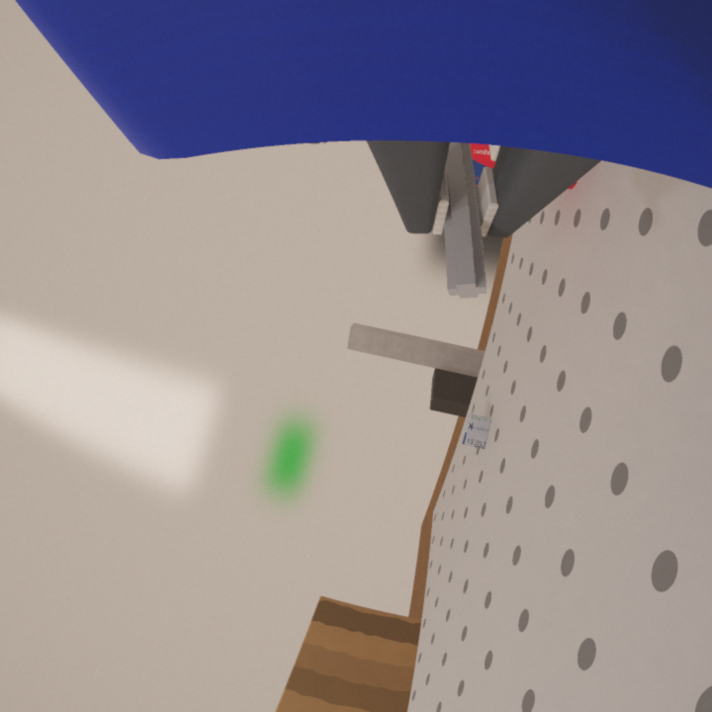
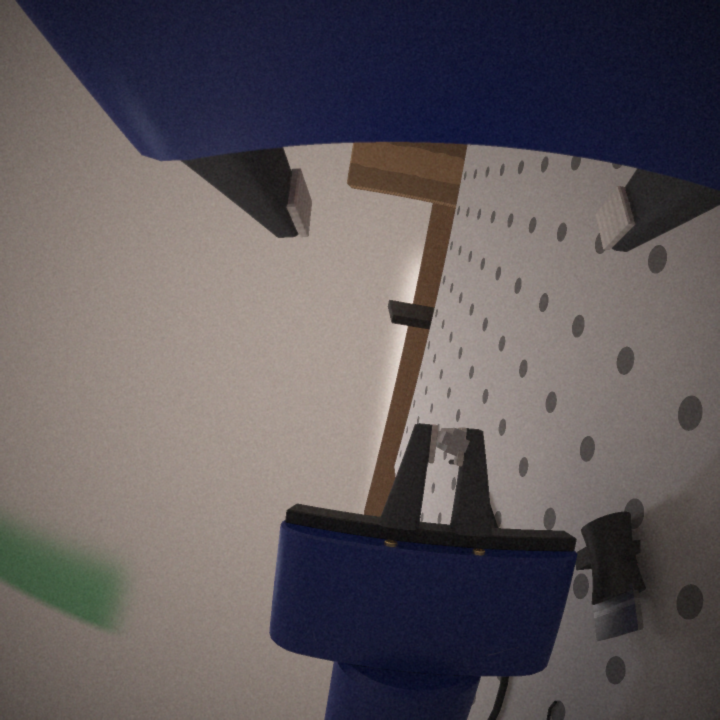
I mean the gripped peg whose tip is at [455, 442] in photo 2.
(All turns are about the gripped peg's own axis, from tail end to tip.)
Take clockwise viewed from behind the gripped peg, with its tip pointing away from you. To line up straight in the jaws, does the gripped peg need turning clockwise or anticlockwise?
Clockwise
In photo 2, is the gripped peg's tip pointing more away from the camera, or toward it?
Toward
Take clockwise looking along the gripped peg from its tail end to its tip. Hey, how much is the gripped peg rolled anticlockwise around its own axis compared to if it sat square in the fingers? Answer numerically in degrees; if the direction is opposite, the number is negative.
15.9
